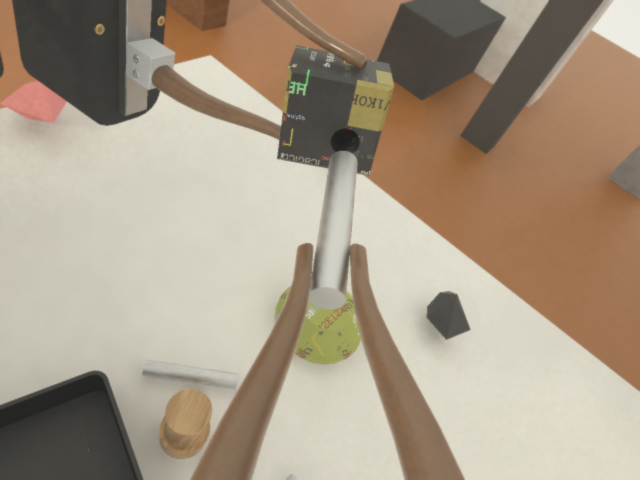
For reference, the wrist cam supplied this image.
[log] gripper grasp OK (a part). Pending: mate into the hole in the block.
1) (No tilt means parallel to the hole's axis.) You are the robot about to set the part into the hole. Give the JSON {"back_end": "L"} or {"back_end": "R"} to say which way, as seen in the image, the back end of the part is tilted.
{"back_end": "L"}

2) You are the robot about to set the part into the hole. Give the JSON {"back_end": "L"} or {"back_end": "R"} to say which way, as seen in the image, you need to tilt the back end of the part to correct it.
{"back_end": "R"}

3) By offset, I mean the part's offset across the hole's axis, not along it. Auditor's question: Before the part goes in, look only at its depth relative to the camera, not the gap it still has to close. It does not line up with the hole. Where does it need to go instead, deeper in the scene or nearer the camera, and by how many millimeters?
Nearer the camera, 3 mm

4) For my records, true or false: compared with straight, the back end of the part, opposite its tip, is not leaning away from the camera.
False

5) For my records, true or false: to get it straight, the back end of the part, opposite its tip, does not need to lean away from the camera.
True
